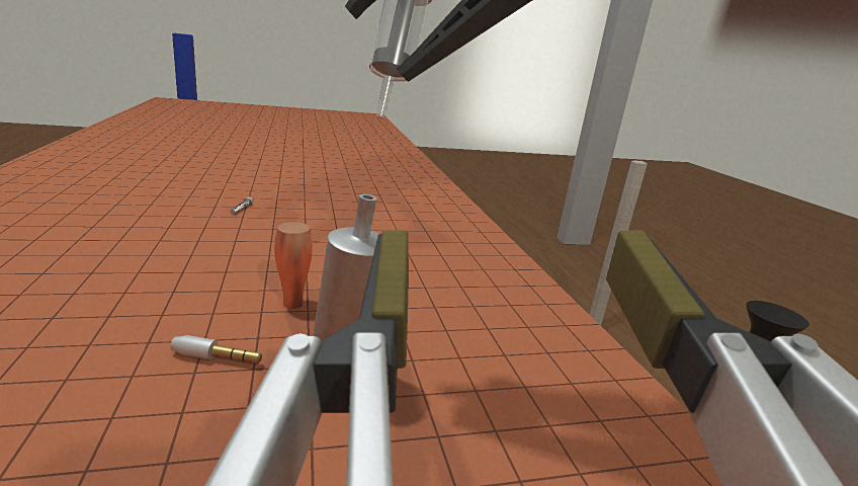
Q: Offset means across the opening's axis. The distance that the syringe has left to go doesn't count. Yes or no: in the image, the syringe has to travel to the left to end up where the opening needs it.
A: No
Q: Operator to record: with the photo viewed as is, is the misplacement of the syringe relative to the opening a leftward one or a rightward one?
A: Leftward
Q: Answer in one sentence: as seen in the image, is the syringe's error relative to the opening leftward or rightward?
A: Its error is leftward.
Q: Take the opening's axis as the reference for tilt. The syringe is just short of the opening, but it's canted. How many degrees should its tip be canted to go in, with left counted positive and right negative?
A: -2°
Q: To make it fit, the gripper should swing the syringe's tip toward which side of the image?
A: Right
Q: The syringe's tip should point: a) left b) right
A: b
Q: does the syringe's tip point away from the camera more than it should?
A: no
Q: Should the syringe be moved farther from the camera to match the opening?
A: No
